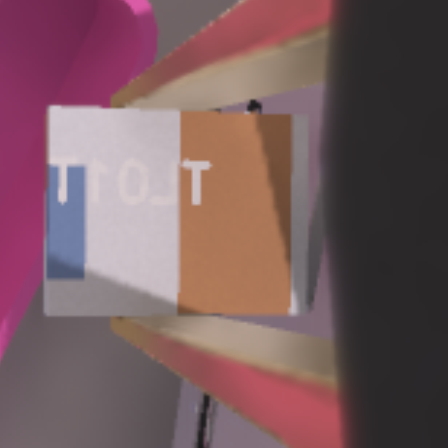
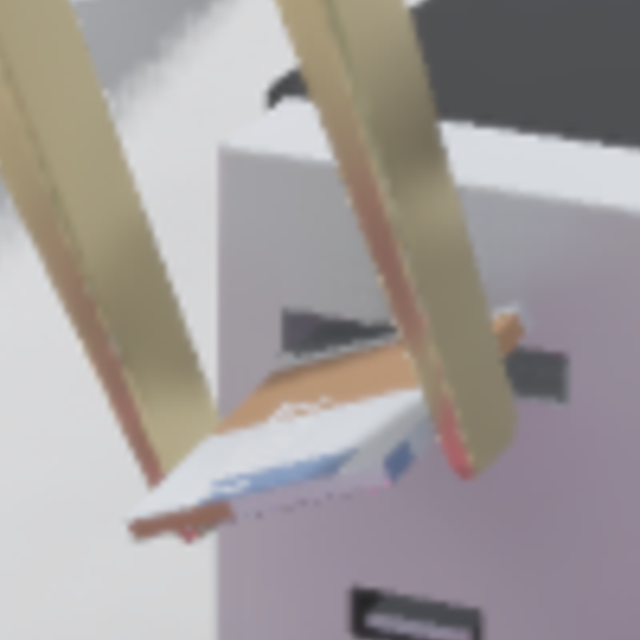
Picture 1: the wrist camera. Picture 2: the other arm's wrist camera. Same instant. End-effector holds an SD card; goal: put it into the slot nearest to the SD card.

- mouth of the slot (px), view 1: [321, 208]
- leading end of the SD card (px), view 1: [305, 214]
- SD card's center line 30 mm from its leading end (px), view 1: [62, 211]
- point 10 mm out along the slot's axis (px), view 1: [247, 208]
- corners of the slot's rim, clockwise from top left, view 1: [332, 101], [347, 112], [310, 310], [297, 295]
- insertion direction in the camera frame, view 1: [0.95, 0.00, 0.31]
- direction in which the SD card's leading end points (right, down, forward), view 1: [0.97, 0.01, 0.25]
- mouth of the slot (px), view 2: [422, 356]
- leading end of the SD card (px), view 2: [407, 342]
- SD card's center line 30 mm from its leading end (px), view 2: [266, 492]
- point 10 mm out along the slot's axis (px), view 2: [378, 396]
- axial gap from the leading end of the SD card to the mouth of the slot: 3.3 mm
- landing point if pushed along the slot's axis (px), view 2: [422, 329]
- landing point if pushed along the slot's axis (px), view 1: [329, 214]
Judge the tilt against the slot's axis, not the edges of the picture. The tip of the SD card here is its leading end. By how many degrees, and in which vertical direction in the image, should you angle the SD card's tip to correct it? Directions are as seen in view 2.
4° down
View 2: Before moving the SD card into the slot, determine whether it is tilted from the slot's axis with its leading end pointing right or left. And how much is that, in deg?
left, 1 deg
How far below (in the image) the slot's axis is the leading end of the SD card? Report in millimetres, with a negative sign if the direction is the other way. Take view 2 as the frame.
-2.5
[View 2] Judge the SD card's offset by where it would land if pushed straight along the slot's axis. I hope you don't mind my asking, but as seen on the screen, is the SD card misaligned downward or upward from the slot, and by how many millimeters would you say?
Upward, 2.5 mm
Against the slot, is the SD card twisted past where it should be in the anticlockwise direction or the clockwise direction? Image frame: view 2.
anticlockwise
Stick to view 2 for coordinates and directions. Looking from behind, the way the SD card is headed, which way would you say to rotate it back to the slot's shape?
Clockwise.
